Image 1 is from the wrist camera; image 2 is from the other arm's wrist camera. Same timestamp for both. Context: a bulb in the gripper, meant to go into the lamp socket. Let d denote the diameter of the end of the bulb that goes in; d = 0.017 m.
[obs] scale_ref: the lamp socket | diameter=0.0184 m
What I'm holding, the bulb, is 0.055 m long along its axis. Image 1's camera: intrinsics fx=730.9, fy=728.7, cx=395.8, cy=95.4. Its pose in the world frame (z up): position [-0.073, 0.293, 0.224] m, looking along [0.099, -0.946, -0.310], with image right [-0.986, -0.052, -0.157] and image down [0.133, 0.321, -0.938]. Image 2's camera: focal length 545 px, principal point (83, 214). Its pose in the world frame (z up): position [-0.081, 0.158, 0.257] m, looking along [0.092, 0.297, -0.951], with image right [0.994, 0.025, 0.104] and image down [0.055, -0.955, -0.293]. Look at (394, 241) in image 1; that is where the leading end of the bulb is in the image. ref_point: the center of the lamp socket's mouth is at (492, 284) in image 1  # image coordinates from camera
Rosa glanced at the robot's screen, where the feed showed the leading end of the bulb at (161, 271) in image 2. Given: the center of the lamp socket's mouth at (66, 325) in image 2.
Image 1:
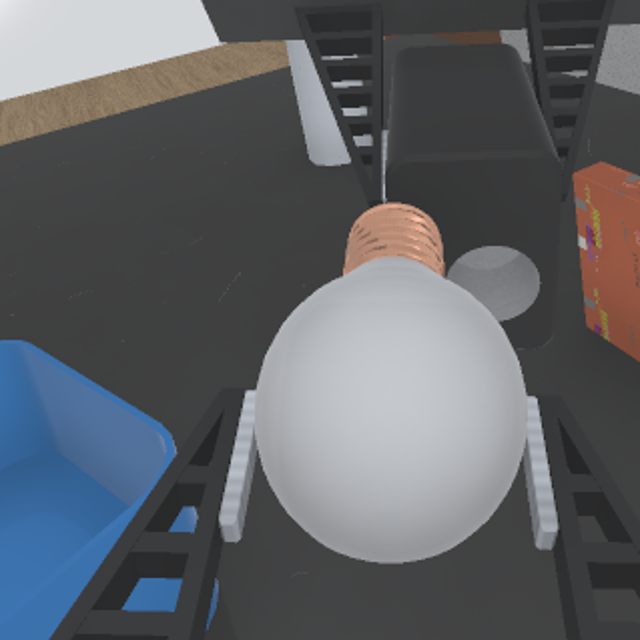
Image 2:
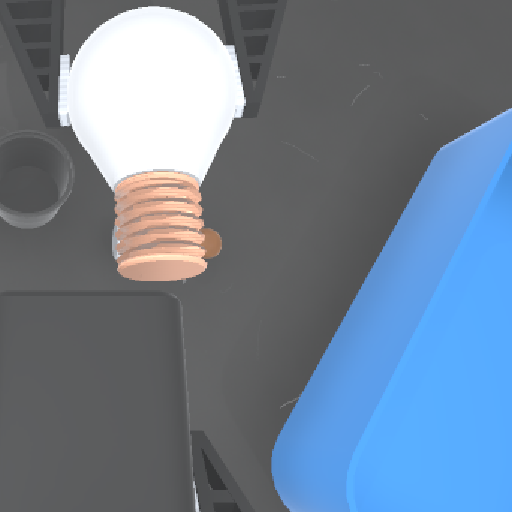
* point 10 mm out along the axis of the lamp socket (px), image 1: (498, 320)
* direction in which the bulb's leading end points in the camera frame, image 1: [0.01, -0.38, 0.93]
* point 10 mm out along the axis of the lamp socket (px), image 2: (67, 278)
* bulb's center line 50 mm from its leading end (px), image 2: (147, 49)
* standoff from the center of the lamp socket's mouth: 6.8 mm
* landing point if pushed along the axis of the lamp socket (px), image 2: (164, 308)
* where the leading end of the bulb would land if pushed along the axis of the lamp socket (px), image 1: (395, 219)

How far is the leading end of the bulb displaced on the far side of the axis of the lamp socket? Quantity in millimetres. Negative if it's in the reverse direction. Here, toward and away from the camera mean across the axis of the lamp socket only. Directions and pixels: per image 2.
-14.8

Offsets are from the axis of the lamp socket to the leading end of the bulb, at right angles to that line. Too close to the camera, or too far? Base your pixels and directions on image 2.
Too close.

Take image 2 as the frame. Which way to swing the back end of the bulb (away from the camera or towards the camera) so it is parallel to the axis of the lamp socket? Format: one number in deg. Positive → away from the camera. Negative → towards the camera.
2

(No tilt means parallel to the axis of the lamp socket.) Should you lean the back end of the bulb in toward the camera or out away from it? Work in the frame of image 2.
away
